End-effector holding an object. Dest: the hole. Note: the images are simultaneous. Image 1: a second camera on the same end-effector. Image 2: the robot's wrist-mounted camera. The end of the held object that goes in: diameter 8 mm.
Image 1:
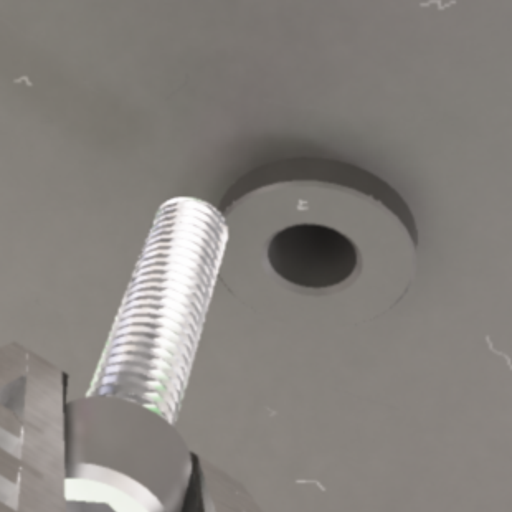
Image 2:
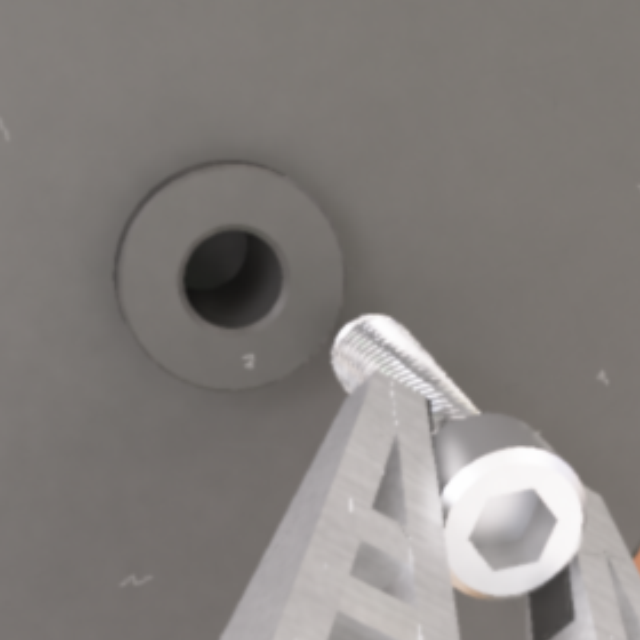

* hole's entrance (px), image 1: [311, 260]
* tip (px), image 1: [191, 226]
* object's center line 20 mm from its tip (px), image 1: [148, 355]
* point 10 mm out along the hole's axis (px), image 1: [304, 329]
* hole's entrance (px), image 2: [234, 280]
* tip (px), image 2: [370, 352]
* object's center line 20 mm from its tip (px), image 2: [433, 430]
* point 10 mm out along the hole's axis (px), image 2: [251, 300]
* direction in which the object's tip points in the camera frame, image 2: [-0.27, -0.36, 0.89]
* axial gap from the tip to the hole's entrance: 3.7 mm
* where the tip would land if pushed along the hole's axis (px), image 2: [362, 344]
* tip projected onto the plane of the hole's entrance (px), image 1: [196, 202]
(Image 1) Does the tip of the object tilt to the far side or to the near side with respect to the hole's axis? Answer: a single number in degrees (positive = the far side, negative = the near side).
7
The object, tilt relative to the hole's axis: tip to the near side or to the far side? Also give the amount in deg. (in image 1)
7° to the far side
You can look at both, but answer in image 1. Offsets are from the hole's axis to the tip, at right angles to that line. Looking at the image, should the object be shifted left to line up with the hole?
No
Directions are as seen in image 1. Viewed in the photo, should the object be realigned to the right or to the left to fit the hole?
Right
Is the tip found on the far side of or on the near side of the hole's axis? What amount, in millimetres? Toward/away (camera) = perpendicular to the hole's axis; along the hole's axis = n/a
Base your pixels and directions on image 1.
5.5 mm to the near side
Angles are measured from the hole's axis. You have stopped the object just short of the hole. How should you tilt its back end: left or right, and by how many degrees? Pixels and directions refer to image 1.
Right, 3°
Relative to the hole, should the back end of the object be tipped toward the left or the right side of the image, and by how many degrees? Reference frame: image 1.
Toward the right side, 3 degrees
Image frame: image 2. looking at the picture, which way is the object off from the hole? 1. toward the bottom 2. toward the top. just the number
1
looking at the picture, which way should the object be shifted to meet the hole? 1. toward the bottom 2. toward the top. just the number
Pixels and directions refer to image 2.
2
